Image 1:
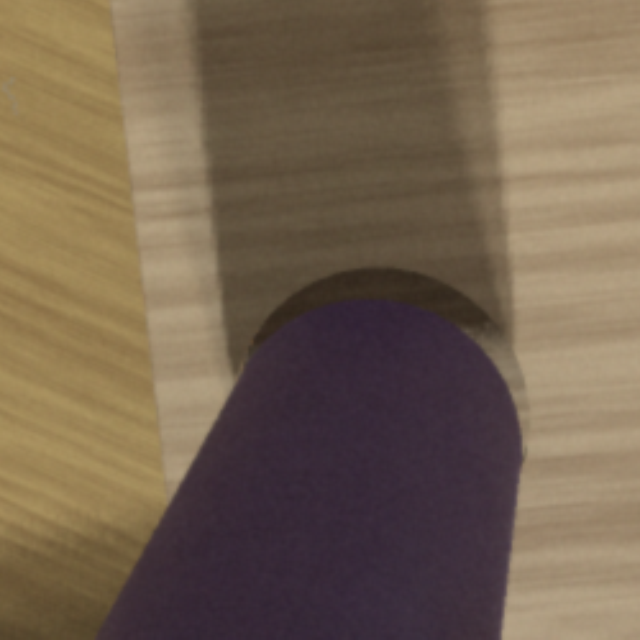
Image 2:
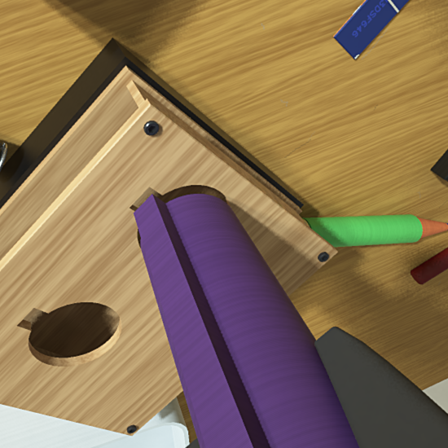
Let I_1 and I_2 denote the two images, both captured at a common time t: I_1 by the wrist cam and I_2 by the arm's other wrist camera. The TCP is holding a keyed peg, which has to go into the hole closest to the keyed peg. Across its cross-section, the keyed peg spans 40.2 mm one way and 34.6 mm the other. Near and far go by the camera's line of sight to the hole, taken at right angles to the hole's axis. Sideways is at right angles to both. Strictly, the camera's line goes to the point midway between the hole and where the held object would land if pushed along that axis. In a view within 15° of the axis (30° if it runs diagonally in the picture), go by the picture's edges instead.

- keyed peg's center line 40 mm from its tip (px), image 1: [323, 596]

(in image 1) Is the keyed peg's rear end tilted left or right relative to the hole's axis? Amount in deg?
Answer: right, 2 degrees

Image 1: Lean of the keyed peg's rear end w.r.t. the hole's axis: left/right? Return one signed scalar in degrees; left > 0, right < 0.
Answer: -2

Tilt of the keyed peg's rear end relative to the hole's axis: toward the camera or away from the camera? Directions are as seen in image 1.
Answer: away

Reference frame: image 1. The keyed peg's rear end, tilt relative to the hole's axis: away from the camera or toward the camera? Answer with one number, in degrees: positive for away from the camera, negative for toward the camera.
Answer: 5
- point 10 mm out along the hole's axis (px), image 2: [195, 244]
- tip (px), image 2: [188, 234]

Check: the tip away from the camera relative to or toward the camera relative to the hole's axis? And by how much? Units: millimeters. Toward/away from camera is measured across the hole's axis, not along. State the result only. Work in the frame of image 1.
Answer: away, 1.2 mm
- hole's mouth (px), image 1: [380, 416]
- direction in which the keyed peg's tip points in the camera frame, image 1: [0.06, -0.10, 0.99]
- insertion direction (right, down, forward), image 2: [-0.28, -0.50, 0.82]

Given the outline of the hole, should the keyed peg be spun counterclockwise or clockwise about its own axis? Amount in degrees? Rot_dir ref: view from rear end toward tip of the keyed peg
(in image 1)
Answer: counterclockwise, 1 degree
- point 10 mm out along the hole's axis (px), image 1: [369, 440]
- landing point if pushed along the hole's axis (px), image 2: [183, 224]
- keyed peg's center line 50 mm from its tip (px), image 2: [243, 353]
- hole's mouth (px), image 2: [185, 226]
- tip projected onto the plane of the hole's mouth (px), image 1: [379, 427]
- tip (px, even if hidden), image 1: [373, 441]

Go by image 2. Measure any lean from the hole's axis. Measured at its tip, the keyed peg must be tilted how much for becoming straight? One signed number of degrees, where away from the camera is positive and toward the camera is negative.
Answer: -5°

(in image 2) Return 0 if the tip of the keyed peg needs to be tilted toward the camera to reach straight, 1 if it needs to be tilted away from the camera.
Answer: 0
